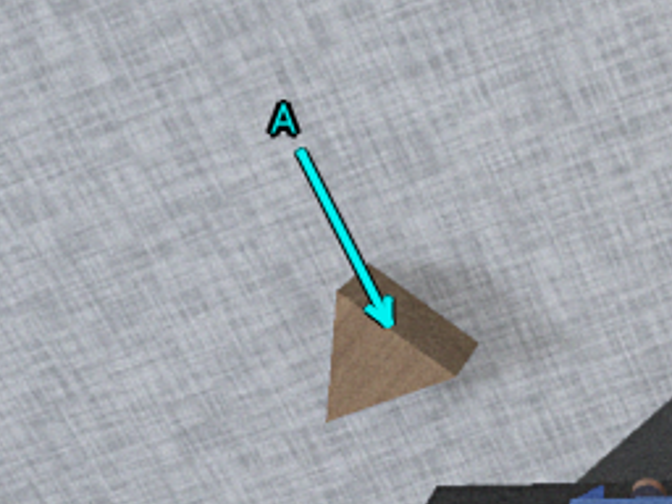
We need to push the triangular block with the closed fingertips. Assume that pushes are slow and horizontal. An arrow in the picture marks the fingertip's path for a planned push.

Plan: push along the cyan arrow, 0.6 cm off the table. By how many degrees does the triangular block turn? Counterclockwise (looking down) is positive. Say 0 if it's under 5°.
0
